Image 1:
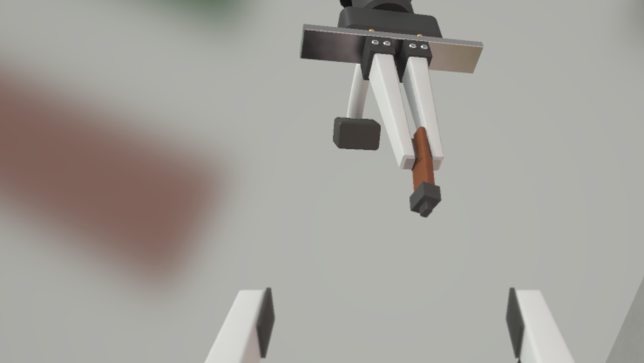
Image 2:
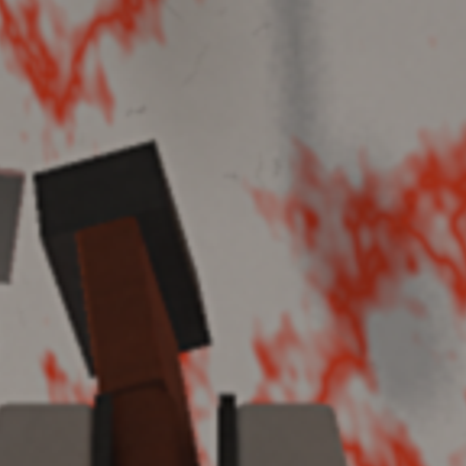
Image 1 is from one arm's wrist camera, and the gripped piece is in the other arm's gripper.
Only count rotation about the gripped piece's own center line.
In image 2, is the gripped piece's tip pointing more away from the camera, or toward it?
Away

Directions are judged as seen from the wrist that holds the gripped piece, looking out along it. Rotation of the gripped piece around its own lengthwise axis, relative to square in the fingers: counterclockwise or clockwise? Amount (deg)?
14.4° counterclockwise
